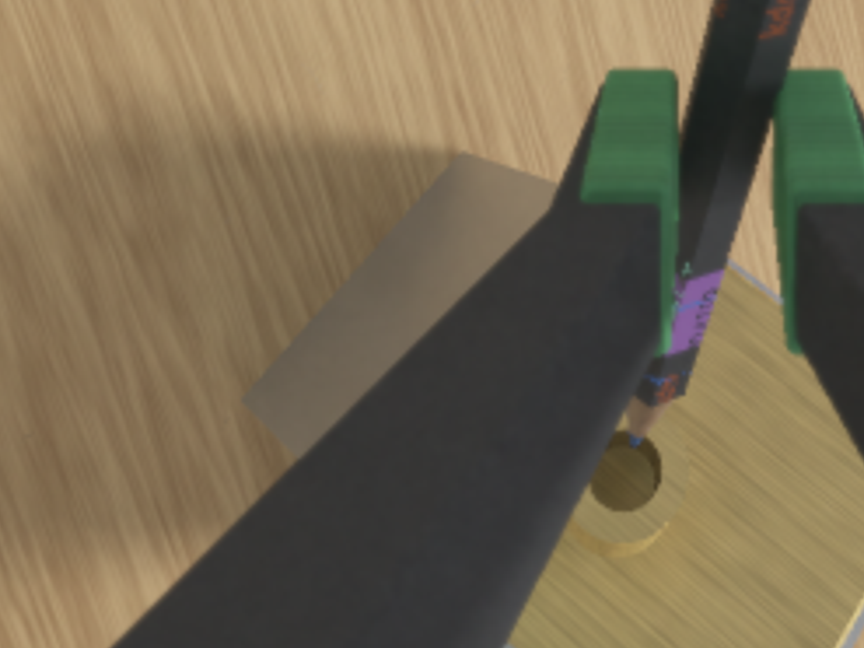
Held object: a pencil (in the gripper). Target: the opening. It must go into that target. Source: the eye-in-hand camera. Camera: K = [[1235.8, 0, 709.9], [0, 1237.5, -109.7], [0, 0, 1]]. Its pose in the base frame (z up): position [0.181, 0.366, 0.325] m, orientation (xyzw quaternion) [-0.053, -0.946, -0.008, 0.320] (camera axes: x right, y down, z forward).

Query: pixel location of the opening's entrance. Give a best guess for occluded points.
(624, 470)
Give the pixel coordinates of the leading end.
(633, 443)
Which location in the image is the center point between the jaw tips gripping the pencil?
(725, 139)
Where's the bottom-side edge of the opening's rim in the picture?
(623, 512)
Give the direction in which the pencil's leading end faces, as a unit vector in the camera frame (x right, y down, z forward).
[-0.18, 0.78, 0.60]
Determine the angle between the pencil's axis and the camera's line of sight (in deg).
29°
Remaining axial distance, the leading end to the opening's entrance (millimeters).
Hard to tell from nearly end-on: about 23 to 45 mm. A side view would settle it.
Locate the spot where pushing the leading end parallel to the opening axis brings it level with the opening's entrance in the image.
(624, 474)
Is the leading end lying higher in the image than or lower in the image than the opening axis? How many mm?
lower, 1 mm
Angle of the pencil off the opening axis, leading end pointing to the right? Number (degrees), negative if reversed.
-6
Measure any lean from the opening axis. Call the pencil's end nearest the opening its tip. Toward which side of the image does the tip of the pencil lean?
Left
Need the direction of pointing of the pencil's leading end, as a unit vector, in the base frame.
[-0.14, 0.78, -0.60]
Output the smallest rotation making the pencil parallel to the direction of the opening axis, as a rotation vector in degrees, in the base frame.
[-15, 8, 14]
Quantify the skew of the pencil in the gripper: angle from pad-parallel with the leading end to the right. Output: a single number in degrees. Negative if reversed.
-10
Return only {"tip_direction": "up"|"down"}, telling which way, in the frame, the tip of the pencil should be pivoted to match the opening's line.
{"tip_direction": "up"}
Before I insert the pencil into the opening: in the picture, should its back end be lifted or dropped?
Dropped
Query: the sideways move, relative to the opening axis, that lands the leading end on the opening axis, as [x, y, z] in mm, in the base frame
[-0.2, -0.5, -0.3]
